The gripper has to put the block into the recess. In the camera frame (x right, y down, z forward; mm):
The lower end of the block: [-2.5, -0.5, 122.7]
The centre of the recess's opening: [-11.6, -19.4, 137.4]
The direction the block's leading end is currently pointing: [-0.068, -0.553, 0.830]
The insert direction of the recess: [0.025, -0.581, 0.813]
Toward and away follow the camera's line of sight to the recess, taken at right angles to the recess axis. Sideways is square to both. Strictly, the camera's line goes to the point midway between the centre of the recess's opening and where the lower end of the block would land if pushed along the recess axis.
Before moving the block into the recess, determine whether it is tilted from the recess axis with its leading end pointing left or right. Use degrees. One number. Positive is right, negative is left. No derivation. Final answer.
-5
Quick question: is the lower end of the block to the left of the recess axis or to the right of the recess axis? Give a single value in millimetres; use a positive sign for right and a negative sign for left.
+10.6
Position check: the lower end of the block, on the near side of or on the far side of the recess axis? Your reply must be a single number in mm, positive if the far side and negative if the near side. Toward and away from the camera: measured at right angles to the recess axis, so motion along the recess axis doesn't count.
+5.4
